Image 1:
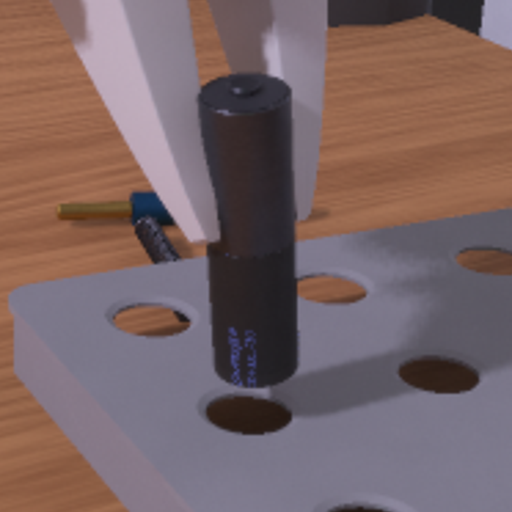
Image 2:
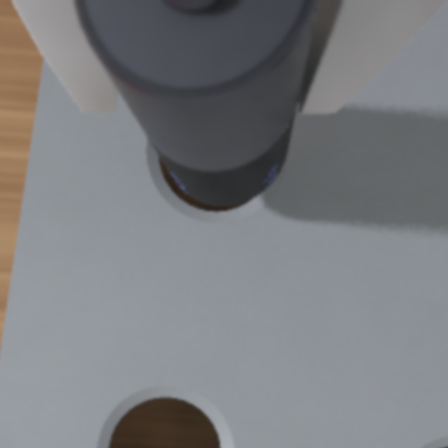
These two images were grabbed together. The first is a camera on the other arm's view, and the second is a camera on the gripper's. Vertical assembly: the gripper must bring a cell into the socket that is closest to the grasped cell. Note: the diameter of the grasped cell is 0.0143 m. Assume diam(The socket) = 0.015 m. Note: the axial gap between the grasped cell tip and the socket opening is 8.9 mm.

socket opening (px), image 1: (249, 408)
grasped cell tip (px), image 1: (256, 365)
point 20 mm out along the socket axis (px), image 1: (256, 303)
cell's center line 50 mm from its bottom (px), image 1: (244, 91)
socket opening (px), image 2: (217, 150)
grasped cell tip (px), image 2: (225, 142)
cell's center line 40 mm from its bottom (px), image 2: (205, 27)
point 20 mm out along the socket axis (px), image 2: (239, 105)
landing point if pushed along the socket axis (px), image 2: (217, 159)
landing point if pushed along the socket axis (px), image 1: (252, 411)

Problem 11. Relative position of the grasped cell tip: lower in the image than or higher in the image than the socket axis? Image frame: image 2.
lower

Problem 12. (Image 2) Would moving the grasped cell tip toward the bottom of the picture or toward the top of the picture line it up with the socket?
up

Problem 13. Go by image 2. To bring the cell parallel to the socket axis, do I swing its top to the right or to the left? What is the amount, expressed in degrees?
right, 9 degrees

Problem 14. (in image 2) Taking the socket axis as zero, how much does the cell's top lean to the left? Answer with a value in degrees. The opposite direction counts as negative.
9

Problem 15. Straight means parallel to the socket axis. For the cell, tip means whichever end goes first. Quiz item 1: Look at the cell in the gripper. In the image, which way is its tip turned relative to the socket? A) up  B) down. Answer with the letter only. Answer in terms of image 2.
A

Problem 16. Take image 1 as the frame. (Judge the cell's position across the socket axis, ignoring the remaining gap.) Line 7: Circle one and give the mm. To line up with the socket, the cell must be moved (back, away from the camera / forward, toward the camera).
Back, away from the camera, 0.9 mm

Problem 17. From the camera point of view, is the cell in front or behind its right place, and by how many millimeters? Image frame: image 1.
In front, 0.9 mm

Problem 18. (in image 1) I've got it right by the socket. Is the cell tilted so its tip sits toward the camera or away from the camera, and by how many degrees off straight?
Tip away from the camera, 7°

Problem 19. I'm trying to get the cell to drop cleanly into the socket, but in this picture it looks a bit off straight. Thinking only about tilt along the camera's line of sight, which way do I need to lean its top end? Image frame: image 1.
Away from the camera
